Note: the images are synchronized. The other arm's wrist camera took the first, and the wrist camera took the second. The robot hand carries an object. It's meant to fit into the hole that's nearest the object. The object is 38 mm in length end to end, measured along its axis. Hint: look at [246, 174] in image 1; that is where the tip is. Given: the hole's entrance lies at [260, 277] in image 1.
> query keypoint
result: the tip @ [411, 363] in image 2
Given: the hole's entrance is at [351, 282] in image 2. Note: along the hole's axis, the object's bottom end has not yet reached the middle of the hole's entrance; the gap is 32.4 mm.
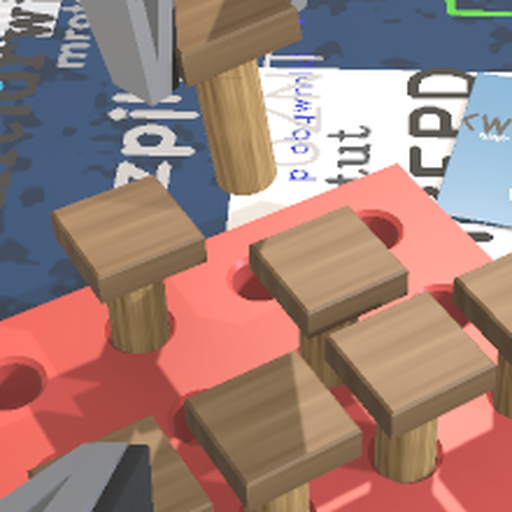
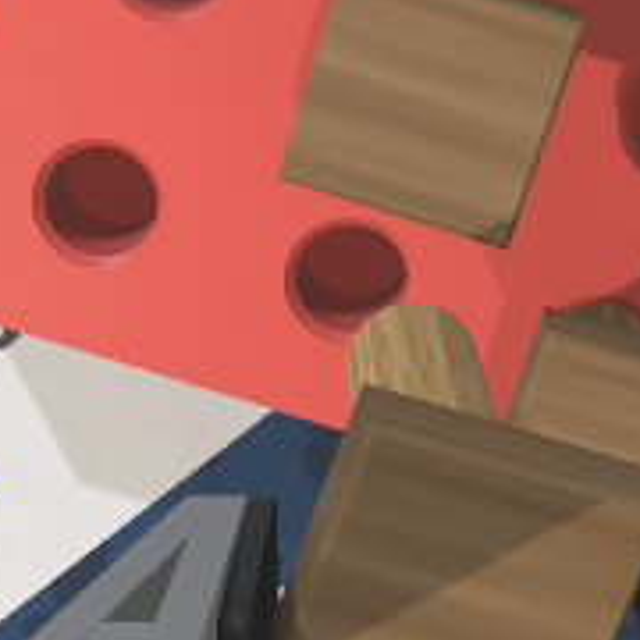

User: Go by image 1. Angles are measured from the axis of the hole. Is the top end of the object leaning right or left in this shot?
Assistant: Left.

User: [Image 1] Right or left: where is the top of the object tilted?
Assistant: left

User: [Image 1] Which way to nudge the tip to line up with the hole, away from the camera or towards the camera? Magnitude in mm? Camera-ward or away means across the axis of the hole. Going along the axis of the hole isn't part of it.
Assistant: Away, 7.4 mm

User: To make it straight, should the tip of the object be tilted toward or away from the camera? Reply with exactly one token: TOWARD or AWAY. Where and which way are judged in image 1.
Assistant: TOWARD

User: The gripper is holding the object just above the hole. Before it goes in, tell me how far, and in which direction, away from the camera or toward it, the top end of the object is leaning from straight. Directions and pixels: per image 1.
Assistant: 2.7 degrees, toward the camera
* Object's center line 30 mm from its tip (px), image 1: [219, 38]
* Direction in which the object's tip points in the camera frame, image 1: [0.05, 0.71, 0.70]
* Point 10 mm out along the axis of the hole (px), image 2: [346, 317]
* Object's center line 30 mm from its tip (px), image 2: [453, 546]
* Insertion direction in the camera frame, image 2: [0.01, -0.27, 0.96]
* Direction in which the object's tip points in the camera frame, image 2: [-0.10, -0.31, 0.95]
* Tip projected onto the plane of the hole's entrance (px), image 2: [417, 241]
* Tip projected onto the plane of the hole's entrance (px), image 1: [253, 305]

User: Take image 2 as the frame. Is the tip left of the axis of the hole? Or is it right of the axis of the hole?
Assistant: Right

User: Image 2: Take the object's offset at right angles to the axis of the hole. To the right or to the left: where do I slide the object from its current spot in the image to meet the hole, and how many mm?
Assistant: To the left, 5.9 mm
